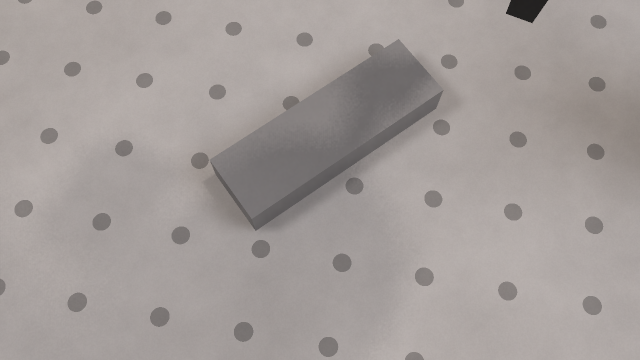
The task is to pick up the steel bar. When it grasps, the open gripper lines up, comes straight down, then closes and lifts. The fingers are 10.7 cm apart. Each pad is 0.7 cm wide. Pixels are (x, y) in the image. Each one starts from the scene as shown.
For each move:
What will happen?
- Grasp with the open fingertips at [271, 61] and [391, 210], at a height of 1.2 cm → It's held firmly, and lifts cleanly.
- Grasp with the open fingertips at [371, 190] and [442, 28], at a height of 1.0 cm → It slips out as the fingers close.
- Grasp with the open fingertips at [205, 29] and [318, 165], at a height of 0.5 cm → A finger hits the steel bar on the way in.
